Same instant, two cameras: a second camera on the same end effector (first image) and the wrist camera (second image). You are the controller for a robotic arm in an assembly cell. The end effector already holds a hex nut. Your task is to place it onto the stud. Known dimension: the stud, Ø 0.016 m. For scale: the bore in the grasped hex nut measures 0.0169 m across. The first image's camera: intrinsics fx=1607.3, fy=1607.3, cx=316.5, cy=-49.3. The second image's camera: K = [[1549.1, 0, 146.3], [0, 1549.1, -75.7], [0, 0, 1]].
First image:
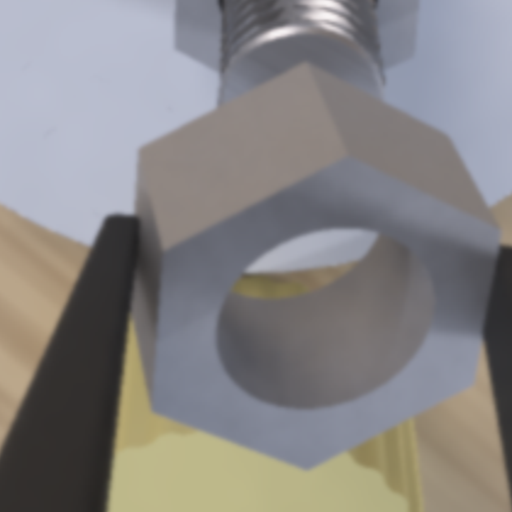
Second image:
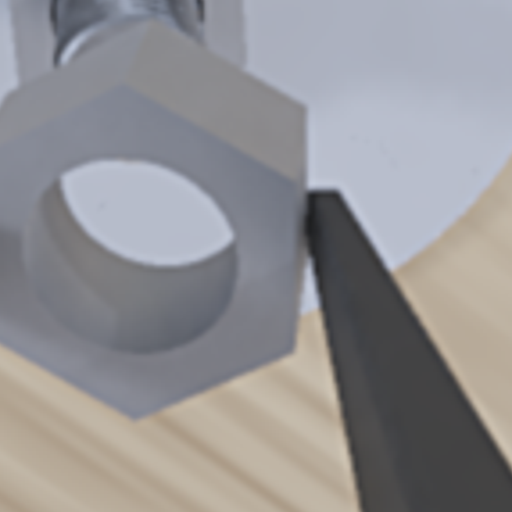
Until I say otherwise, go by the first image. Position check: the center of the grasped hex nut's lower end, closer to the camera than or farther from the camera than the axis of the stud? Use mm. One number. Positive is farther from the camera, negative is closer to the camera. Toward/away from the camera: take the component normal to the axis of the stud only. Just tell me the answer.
-0.3

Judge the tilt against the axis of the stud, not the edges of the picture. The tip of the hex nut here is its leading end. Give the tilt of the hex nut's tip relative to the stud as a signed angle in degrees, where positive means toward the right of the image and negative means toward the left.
-11.8°
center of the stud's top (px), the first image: [301, 101]
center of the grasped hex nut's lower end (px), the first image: [287, 215]
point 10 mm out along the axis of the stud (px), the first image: [304, 162]
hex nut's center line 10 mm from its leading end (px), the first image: [315, 291]
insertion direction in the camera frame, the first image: [-0.03, -0.45, 0.89]
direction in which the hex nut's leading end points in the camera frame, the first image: [-0.23, -0.44, 0.87]
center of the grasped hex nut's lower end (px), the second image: [157, 177]
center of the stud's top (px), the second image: [133, 92]
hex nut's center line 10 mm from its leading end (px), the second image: [137, 235]
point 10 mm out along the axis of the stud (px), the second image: [136, 136]
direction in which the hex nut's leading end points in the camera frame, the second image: [0.17, -0.31, 0.94]
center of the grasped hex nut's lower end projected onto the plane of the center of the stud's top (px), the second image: [149, 92]
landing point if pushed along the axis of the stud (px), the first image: [285, 99]
